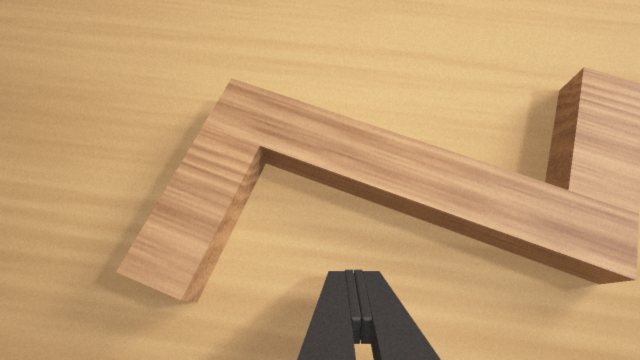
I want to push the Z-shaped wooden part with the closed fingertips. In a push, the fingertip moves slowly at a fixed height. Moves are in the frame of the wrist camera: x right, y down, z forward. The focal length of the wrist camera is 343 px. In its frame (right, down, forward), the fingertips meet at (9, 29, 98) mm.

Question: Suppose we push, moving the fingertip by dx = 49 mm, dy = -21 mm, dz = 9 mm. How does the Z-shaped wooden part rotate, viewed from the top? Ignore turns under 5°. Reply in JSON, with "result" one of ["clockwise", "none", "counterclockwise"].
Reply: {"result": "counterclockwise"}
